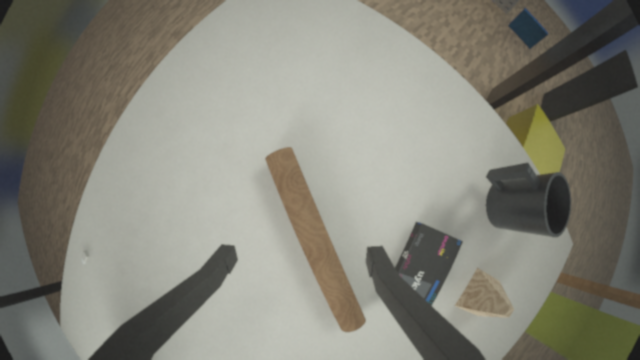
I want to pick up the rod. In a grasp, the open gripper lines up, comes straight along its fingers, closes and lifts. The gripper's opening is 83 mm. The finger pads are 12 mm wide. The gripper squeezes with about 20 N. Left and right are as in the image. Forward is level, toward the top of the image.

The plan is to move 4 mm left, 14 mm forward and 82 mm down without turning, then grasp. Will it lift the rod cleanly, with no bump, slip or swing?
No
